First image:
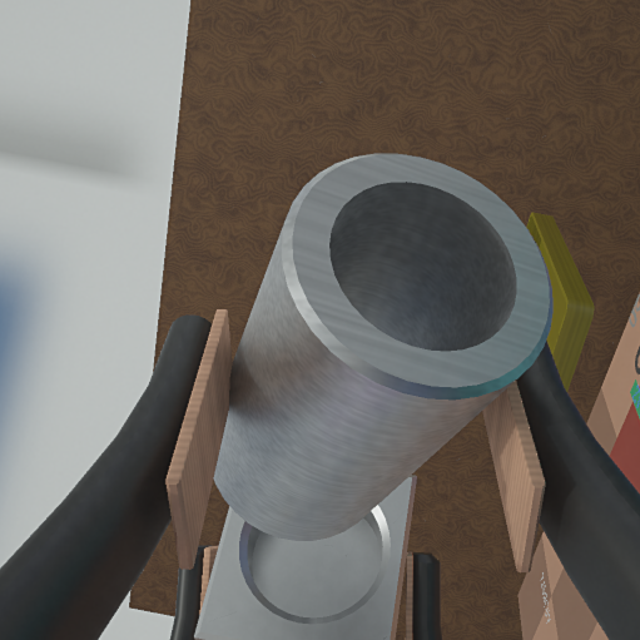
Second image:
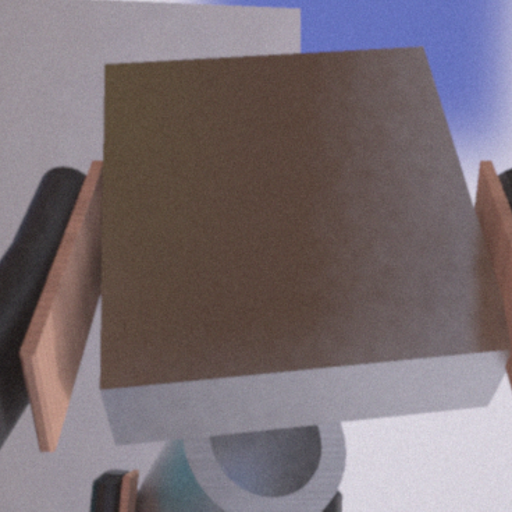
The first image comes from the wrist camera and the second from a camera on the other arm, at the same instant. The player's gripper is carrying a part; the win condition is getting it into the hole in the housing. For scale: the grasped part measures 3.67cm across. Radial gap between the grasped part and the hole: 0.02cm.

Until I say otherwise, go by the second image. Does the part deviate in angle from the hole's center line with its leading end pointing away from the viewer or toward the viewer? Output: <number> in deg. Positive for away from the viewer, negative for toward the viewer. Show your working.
Leading end at [266, 437]
30 mm back along its center line: [227, 490]
If it were straight, that would be at [263, 485]
The difference has a component of 9.0 px toward the viewer
At about 4.31 px/mm, that's 9.0 / 4.31 = 2.1 mm
Its rear end leans asin(2.1 / 30) = 4° that way, so its leading end points away from the viewer
Final answer: 4

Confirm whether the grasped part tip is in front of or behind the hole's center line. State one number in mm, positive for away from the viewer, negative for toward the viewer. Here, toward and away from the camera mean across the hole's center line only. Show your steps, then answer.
The second image: leading end at [266, 437], hole at [278, 252]
The first image: leading end at [300, 447], hole at [314, 544]
Let g be the gap along the axis, d the offset away from the second image's camera, and s the offset to the right in the second image
s ≈ 0.0 mm
In the second image it looks 39.1 mm out along the axis: 0.54 g - 0.84 d = 39.1
In the first image it looks 18.7 mm out along the axis: 0.31 g + 0.94 d + 0.14 s = 18.7
Solving: g = 68.3 mm, d = -2.6 mm
Final answer: -2.6

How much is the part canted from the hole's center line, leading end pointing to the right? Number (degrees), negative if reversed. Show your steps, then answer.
Leading end at [266, 437]
30 mm back along its center line: [227, 490]
If it were straight, that would be at [263, 485]
The difference has a component of 35.9 px to the left
At about 4.19 px/mm, that's 35.9 / 4.19 = 8.6 mm
Its rear end leans asin(8.6 / 30) = 17° that way, so its leading end points to the right
Final answer: 17
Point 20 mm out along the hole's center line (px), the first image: [311, 518]
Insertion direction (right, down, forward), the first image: [0.00, 0.57, 0.82]
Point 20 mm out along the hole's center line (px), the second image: [274, 315]
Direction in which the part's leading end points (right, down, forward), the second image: [0.33, -0.65, -0.68]
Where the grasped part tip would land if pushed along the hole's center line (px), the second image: [277, 268]
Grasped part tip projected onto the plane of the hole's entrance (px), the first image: [314, 554]
